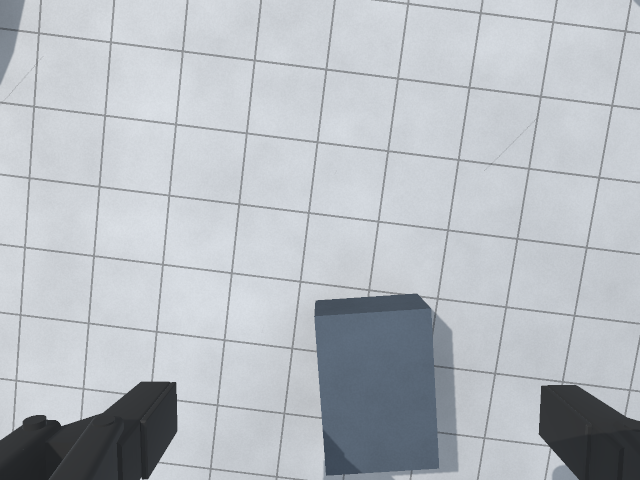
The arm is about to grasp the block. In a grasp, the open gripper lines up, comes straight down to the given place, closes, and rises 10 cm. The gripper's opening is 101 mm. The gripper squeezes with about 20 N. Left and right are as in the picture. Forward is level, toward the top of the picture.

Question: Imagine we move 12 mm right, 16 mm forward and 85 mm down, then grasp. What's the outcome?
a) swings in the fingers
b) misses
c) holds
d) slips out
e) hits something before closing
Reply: d

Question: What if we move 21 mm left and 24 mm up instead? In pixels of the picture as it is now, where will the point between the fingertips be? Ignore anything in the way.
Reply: (275, 453)
